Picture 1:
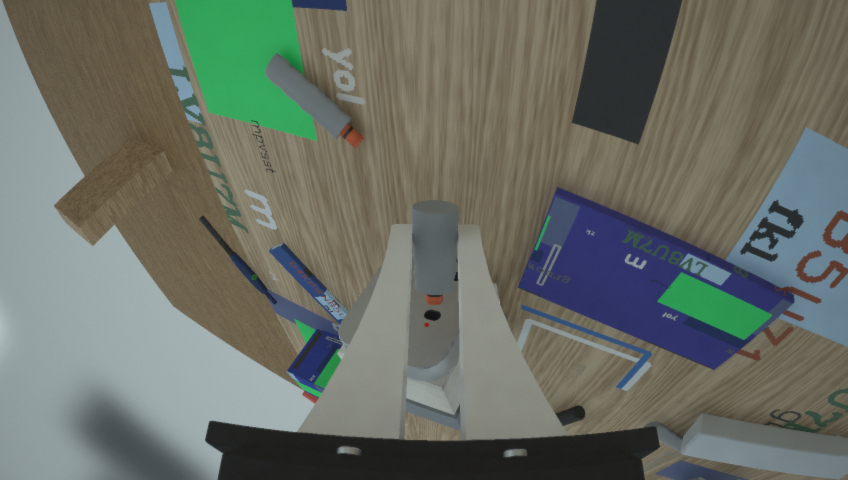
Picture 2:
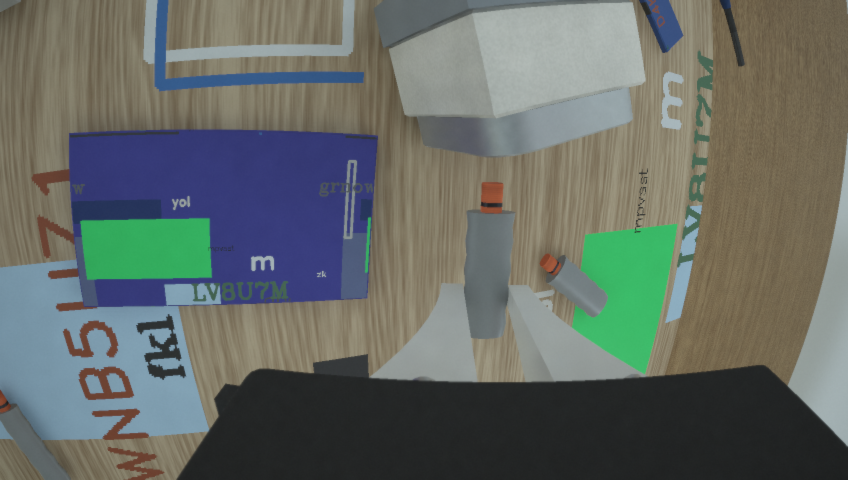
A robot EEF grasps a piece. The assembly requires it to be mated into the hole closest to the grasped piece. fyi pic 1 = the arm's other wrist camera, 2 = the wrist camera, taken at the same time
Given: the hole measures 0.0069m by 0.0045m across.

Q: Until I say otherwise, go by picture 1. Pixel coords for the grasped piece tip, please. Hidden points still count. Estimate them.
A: (434, 300)

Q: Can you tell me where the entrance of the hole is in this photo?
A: (432, 315)

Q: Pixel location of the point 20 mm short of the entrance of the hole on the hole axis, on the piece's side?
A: (420, 283)

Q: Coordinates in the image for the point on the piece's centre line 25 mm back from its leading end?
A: (434, 260)

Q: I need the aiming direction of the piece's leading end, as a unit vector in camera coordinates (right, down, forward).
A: [0.01, 0.67, 0.75]

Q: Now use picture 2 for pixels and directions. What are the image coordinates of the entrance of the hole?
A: (496, 140)

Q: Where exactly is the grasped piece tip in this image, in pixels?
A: (492, 182)

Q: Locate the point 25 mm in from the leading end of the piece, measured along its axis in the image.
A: (488, 262)

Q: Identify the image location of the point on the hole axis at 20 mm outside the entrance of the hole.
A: (507, 202)

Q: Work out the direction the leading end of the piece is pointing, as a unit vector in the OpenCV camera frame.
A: [0.02, -0.96, -0.28]

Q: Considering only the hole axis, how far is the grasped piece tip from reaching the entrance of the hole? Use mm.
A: 12.0 mm

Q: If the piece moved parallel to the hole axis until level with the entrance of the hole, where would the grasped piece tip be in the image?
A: (485, 144)

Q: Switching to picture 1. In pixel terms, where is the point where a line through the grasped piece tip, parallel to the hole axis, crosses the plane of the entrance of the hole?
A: (441, 319)

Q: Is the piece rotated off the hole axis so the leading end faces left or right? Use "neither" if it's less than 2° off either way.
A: left

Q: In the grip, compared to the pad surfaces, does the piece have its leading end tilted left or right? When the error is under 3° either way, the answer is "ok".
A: ok

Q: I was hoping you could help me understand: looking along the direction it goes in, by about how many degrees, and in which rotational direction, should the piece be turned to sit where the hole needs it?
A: 23° clockwise

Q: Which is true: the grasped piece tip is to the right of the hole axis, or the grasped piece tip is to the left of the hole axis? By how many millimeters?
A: 2.8 mm right

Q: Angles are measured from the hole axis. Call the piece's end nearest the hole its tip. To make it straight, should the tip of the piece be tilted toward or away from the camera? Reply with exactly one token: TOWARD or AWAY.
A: TOWARD

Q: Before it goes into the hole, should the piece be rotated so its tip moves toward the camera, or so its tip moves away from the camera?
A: It should be rotated so its tip moves toward the camera.

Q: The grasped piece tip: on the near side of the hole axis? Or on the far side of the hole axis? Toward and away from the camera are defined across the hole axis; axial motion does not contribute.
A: near side

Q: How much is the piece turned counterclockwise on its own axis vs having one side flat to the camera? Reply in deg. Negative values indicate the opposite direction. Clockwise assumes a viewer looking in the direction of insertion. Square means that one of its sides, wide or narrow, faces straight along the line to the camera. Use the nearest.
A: -2

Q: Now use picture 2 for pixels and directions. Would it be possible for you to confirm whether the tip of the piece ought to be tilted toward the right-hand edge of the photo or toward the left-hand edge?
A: It ought to be tilted toward the left-hand edge.

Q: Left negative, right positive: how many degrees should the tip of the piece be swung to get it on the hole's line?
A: -13°
